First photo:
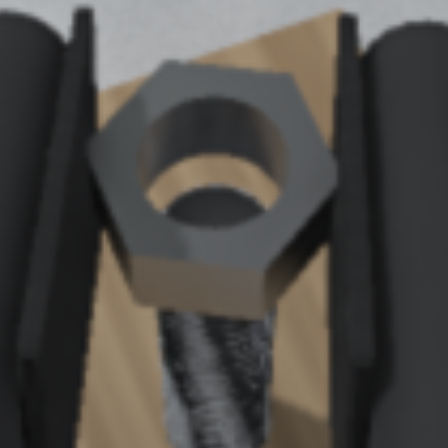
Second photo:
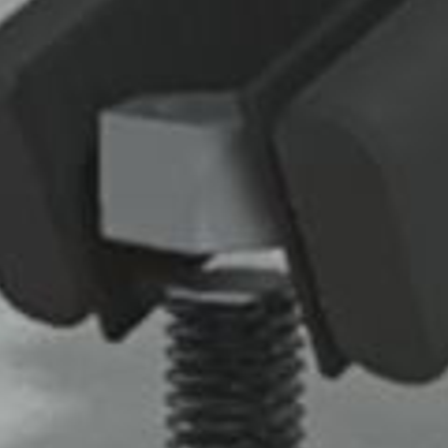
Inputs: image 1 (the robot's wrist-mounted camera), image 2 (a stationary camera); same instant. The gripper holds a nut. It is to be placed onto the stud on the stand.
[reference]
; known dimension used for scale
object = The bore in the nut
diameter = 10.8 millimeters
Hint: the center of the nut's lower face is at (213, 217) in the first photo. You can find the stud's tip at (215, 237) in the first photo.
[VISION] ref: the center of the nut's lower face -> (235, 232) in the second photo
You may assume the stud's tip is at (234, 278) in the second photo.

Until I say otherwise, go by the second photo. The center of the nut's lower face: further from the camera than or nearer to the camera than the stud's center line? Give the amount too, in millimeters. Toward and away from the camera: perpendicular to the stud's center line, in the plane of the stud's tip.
0.0 mm
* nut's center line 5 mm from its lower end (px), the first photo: (213, 185)
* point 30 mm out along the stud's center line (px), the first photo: (212, 17)
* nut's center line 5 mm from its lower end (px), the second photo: (235, 159)
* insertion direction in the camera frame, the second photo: [0.00, 0.99, 0.15]
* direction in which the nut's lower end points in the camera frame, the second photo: [0.00, 0.99, 0.15]
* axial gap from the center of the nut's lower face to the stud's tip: 3.2 mm
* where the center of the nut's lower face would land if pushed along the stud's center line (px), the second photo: (235, 279)
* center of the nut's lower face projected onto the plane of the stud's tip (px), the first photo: (214, 237)
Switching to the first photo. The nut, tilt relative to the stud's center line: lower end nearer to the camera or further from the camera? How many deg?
0 degrees
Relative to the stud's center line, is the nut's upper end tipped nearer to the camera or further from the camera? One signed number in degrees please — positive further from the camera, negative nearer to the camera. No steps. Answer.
0
